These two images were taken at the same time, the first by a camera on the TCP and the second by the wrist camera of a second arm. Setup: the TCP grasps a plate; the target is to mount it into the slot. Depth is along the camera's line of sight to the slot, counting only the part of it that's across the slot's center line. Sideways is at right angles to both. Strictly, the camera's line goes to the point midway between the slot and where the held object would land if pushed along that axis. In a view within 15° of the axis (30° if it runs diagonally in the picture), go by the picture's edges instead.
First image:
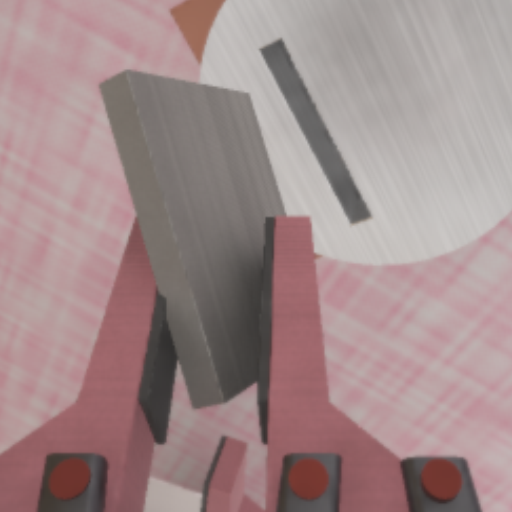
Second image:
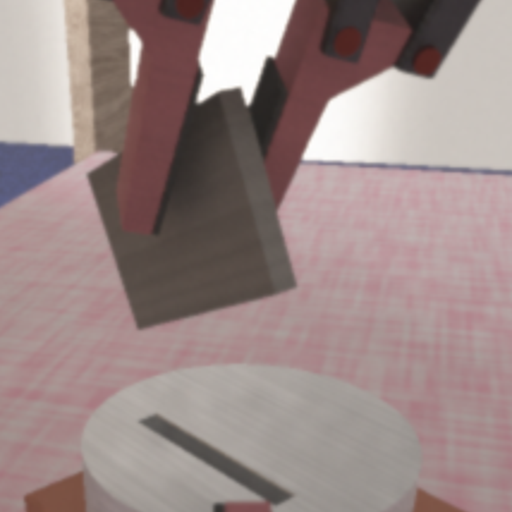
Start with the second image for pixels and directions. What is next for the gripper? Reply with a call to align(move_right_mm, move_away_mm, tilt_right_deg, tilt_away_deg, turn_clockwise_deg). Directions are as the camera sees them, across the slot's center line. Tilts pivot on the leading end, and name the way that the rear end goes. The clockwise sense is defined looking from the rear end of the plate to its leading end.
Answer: align(1.0, 2.6, 19, -18, -1)
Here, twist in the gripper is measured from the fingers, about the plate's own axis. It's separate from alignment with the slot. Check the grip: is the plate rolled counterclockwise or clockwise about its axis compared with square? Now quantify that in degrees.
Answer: 19° counterclockwise
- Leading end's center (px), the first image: (274, 217)
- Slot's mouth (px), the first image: (317, 137)
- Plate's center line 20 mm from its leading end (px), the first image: (220, 227)
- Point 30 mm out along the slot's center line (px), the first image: (290, 191)
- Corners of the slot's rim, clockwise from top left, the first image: (258, 50), (280, 39), (371, 217), (350, 224)
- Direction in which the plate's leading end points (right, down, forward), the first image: [0.42, -0.07, 0.90]
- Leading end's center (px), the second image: (208, 311)
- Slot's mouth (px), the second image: (209, 454)
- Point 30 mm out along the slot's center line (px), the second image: (212, 340)
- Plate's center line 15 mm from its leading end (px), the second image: (187, 241)
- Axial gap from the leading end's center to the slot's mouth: 37.7 mm
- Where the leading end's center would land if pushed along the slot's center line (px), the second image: (205, 460)
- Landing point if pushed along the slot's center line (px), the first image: (311, 145)
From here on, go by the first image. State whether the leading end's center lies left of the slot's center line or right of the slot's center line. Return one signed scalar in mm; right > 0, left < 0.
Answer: -0.5
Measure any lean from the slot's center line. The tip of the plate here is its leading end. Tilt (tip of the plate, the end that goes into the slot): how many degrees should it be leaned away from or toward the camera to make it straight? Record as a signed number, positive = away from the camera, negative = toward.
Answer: -15°
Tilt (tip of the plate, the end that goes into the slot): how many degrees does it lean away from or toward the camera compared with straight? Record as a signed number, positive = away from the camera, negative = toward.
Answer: 15°
